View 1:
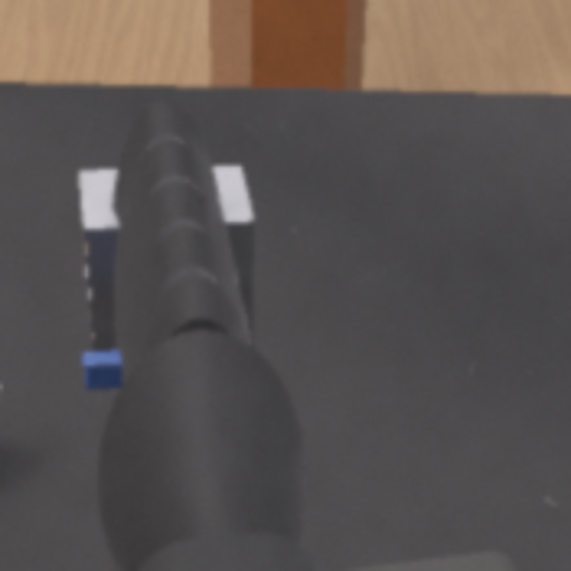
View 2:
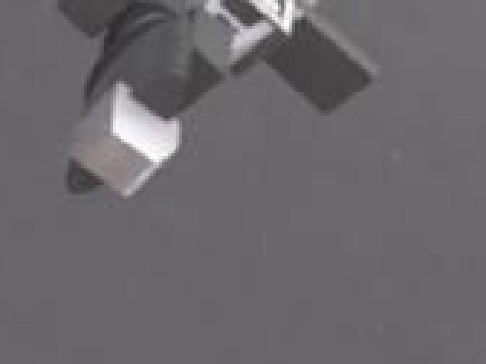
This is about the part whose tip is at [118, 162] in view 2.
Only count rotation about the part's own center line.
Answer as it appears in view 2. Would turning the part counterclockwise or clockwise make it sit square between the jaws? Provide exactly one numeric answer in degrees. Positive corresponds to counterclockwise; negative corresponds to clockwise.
-6

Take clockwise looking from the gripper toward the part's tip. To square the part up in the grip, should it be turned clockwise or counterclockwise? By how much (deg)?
6° counterclockwise
